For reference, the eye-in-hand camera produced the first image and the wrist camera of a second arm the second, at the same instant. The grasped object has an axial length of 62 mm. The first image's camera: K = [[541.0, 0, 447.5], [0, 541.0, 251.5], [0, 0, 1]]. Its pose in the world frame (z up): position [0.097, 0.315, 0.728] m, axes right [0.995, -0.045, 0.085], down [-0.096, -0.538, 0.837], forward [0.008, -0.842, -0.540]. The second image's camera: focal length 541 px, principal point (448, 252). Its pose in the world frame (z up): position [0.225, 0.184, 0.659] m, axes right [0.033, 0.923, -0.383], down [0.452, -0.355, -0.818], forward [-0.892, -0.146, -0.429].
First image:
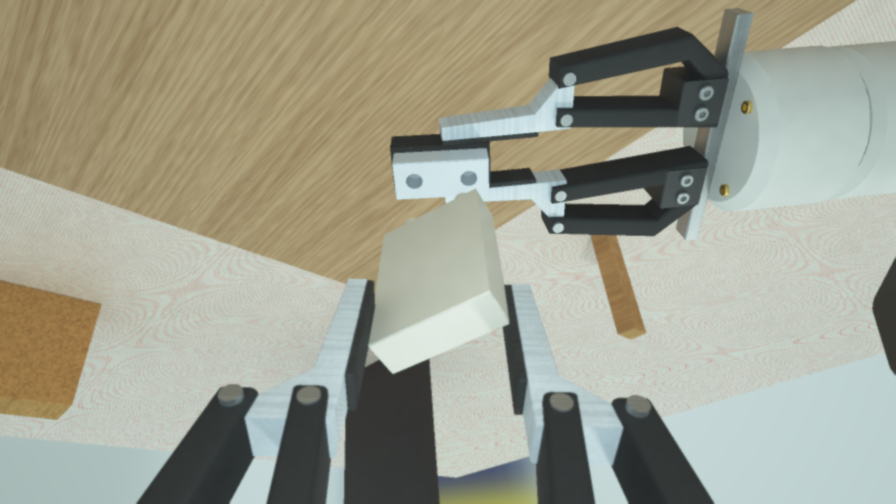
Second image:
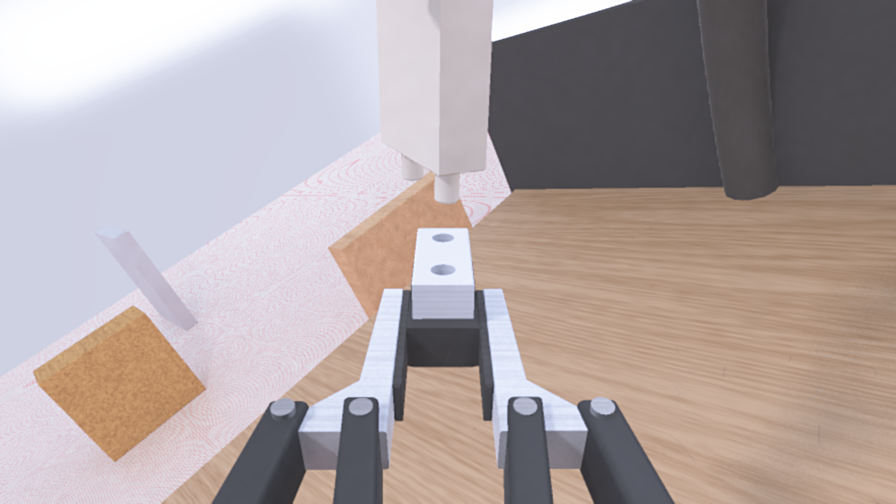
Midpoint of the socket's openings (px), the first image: (441, 180)
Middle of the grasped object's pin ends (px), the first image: (437, 212)
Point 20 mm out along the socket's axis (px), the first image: (442, 207)
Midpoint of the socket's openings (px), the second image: (443, 252)
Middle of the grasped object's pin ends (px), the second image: (428, 188)
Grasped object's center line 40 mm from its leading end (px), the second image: (429, 16)
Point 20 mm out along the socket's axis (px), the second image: (443, 179)
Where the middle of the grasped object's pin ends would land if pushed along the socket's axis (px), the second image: (429, 250)
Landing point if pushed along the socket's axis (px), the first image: (437, 188)
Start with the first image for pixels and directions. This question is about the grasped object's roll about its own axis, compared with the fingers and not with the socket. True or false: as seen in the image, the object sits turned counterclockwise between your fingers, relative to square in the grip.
True
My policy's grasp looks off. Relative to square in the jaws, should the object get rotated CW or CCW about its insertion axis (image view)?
CW
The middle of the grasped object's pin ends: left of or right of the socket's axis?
Left
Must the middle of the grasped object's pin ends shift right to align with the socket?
Yes
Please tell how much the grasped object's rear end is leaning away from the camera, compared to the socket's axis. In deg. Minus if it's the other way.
-1
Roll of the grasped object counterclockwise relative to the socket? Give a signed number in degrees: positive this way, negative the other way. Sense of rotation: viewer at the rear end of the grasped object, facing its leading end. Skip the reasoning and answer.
27
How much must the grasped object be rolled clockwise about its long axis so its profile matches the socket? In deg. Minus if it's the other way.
27
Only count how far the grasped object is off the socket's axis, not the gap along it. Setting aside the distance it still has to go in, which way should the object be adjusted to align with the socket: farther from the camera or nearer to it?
Nearer
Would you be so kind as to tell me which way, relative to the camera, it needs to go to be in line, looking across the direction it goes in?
Toward the camera
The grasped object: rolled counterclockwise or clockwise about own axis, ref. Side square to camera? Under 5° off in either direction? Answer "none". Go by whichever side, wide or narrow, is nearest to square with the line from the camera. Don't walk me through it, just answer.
Counterclockwise
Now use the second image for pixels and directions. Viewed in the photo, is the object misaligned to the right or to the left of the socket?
Left
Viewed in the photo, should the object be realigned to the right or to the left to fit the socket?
Right
